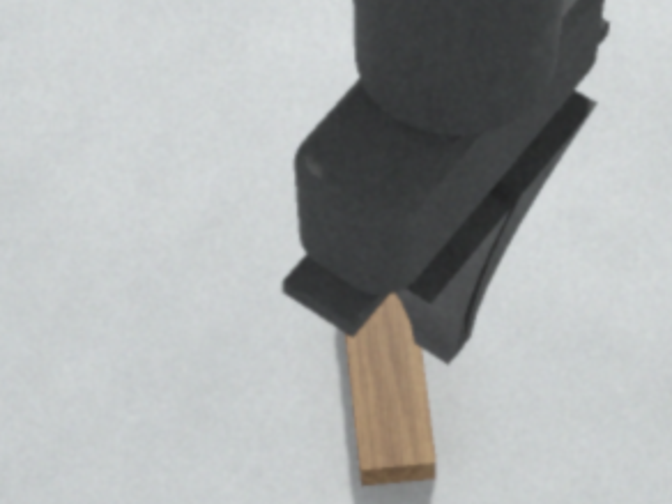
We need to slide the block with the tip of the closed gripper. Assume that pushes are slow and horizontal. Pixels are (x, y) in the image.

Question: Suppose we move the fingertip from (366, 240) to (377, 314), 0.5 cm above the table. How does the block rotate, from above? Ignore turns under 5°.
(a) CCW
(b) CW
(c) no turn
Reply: c
